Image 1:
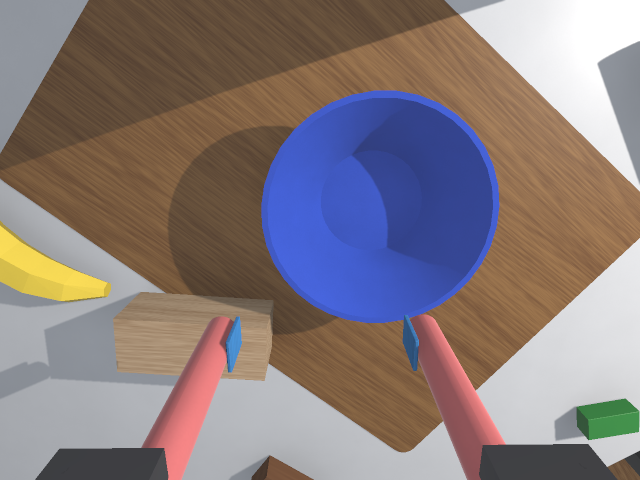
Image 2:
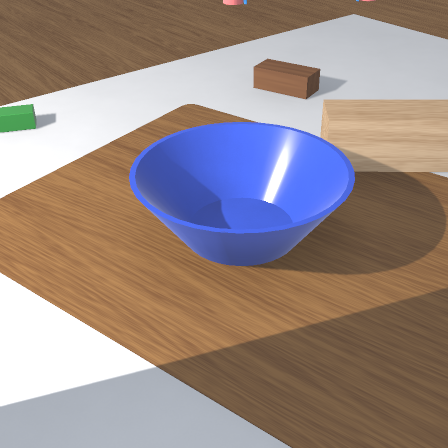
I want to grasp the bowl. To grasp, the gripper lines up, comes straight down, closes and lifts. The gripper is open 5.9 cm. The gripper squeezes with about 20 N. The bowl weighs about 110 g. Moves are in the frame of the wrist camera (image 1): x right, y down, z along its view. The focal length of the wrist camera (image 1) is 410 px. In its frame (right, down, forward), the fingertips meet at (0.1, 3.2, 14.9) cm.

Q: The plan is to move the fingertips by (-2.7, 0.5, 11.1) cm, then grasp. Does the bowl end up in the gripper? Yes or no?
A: No

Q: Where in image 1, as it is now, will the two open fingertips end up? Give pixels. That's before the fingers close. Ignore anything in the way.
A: (232, 299) and (325, 298)

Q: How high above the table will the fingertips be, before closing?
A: 3.1 cm
